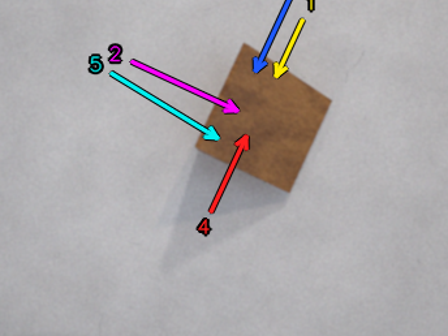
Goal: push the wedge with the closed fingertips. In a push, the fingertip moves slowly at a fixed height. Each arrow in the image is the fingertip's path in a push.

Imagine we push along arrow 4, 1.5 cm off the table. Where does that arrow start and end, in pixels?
From (211, 211) to (246, 137)

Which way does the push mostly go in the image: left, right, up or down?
up

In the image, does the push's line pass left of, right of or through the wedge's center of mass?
Through it

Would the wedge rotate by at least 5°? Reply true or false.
false
